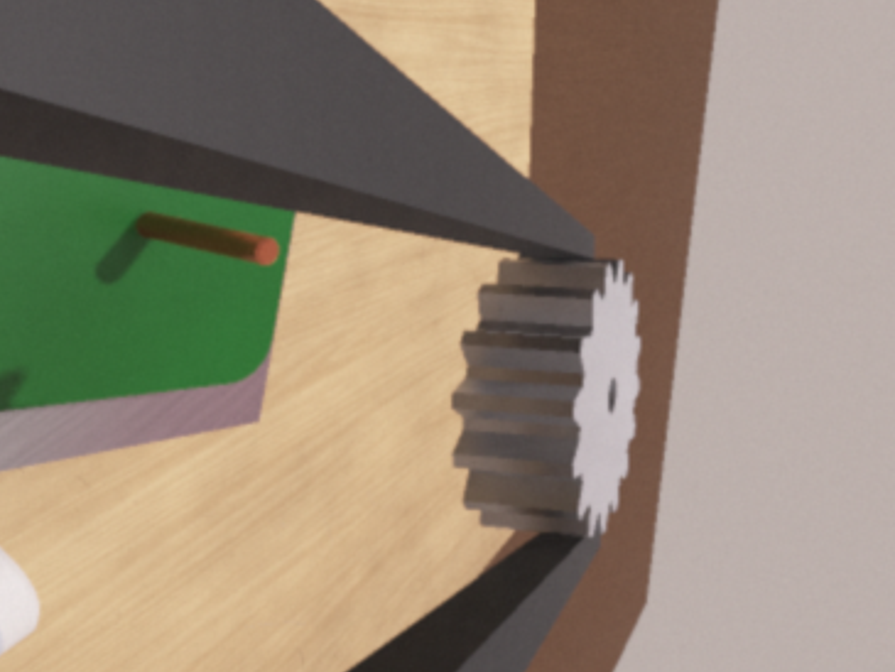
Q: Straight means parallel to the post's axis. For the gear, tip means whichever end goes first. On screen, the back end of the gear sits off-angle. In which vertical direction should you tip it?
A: Down
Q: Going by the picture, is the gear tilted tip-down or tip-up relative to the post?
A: tip-down
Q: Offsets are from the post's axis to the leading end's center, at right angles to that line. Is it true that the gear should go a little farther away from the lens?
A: Yes
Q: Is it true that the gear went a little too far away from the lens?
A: No
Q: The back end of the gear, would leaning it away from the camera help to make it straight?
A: No
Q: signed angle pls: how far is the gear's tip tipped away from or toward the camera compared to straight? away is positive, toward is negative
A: -4°
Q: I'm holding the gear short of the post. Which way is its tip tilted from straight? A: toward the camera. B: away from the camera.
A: A
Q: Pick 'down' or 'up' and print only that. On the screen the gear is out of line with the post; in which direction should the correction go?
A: up
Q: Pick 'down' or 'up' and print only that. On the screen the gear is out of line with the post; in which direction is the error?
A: down
